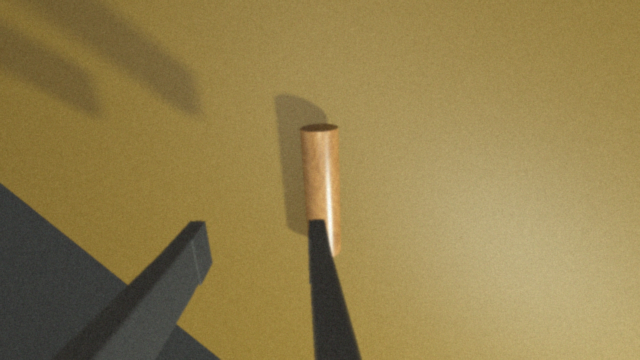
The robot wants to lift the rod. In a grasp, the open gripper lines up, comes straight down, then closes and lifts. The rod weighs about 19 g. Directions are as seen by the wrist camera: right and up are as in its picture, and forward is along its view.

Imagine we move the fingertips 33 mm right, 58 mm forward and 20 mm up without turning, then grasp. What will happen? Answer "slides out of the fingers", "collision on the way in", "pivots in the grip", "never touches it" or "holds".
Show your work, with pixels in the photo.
Open fingertips: (294, 192) and (364, 191)
Their height above the table: 8 mm
Way in: clear.
The fingers overlap it by 14 mm from their tips.
Width at the pads: 22 mm
Once gripped, the pads press on it head-on.
Weight: about 19 g
Center of mass: (322, 193), 0 mm horizontally from the middle of where it's gripped
The pads can hold that.
Answer: holds

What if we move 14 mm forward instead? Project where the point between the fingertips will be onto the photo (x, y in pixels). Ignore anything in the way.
(265, 235)

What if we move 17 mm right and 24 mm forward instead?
(301, 232)

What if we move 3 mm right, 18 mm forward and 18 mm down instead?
(273, 270)
